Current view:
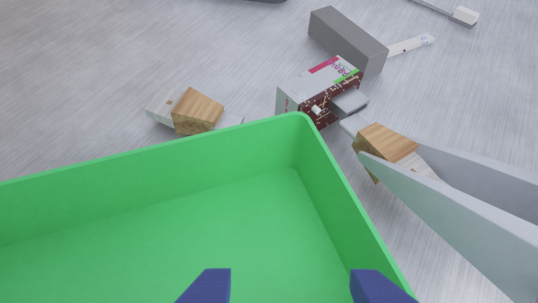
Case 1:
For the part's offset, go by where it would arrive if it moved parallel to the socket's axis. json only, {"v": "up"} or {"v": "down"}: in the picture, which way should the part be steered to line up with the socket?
{"v": "up"}
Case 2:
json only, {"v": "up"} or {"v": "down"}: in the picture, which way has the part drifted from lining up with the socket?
{"v": "down"}
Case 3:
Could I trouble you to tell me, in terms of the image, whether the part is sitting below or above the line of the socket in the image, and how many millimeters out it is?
Below, 8.4 mm
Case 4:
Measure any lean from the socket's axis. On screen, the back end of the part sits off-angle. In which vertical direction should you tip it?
Up
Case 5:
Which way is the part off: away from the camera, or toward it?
toward
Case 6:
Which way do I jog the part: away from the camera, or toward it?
away
